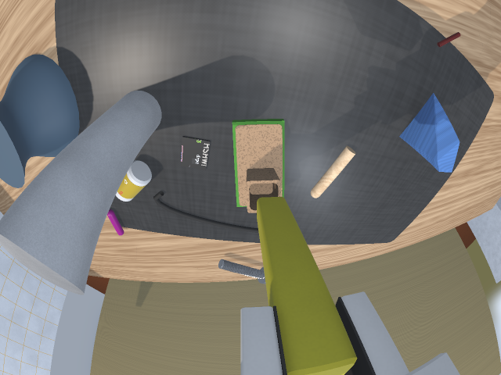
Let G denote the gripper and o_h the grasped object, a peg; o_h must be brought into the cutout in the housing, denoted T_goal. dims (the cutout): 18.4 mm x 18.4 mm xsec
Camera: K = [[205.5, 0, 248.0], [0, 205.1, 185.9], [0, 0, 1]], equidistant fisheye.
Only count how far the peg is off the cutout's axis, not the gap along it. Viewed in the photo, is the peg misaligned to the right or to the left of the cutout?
Right
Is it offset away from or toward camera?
Away
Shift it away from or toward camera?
Toward
